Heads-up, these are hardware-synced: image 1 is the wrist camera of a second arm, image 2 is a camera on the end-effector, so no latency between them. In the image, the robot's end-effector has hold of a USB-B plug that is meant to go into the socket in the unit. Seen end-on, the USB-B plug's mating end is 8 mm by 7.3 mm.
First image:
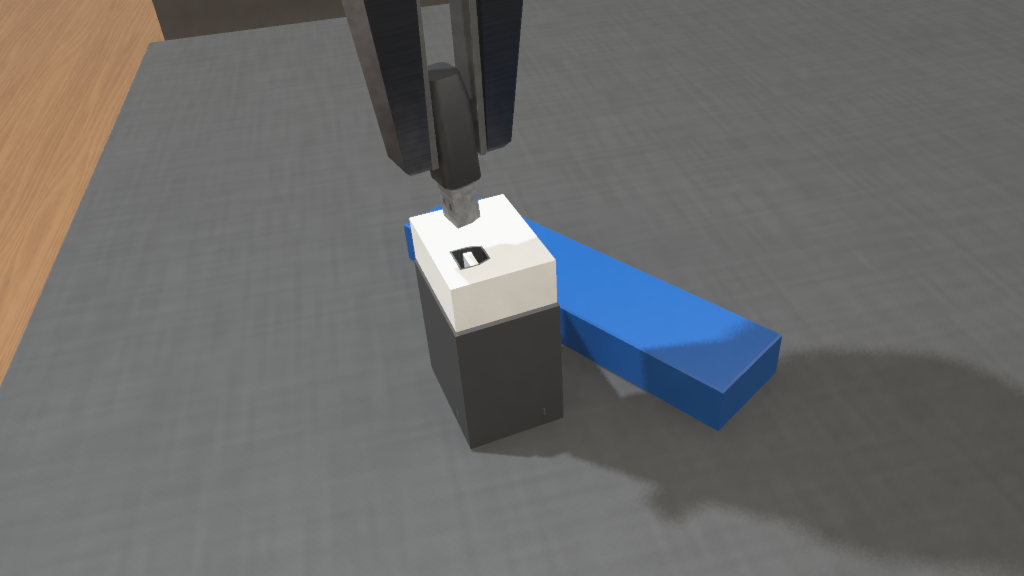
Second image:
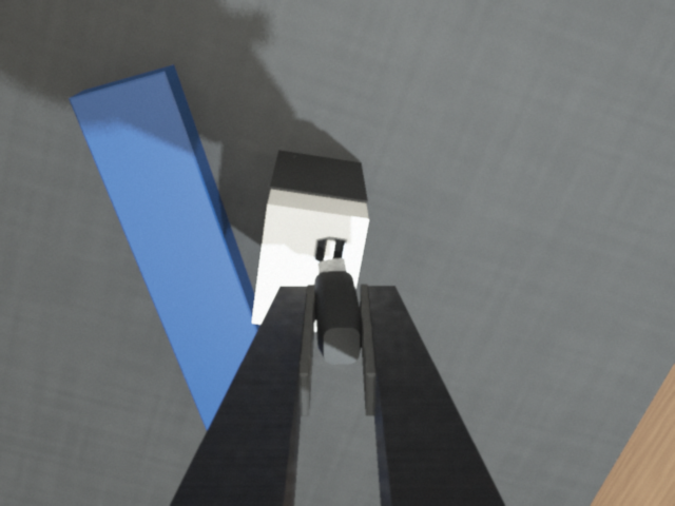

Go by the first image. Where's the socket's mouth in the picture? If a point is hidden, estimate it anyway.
[470, 256]
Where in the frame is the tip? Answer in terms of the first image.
[463, 217]
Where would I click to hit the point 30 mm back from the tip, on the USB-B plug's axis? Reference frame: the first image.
[444, 110]
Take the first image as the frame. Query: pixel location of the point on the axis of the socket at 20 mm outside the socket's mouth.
[463, 190]
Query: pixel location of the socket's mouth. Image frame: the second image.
[329, 252]
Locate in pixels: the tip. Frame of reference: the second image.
[331, 271]
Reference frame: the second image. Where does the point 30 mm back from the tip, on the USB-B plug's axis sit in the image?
[338, 324]
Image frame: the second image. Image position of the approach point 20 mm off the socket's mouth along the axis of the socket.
[330, 281]
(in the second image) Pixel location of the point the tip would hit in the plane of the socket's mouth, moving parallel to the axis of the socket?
[330, 255]
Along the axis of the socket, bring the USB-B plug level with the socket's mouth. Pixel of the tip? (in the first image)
[467, 255]
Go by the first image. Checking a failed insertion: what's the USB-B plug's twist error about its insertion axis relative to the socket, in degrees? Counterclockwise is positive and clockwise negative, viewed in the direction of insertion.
9°
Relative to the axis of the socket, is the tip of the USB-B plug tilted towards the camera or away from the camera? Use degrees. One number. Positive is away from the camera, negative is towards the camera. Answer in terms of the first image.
1
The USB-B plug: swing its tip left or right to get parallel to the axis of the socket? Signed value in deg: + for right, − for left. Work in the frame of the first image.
-3
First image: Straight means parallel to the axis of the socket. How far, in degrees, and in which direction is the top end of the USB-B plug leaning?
3° to the left
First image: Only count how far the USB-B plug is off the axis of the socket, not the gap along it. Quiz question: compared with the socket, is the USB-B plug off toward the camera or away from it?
Away from it
